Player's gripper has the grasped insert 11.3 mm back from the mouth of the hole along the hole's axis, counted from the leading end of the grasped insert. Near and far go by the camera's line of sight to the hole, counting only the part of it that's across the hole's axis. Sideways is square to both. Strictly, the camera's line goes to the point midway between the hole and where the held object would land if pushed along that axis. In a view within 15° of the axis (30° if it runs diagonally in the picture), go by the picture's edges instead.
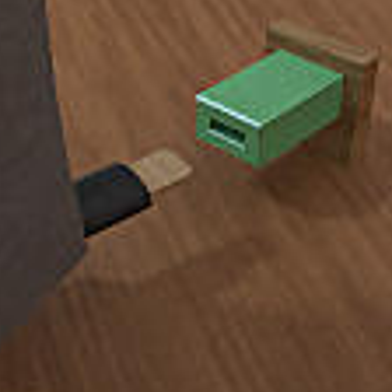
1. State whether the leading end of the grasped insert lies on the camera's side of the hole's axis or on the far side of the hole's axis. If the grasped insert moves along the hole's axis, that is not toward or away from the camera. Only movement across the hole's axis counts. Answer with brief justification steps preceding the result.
Tip at (182, 161), hole at (226, 132)
Gap along the axis ≈ 11.3 mm
Pushed straight in, it lands at (234, 130)
Its miss has a component of 7.9 px towards the camera
Scale that way ≈ 5.01 px/mm
Offset = 7.9 / 5.01 = 1.6 mm
Answer: camera's side
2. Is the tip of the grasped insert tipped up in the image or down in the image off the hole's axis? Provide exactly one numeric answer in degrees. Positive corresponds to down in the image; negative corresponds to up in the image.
5
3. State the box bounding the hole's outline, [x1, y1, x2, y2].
[208, 118, 244, 146]
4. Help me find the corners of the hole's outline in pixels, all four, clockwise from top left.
(209, 118), (244, 135), (243, 146), (208, 129)
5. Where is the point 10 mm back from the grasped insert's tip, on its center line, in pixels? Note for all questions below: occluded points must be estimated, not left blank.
(125, 188)
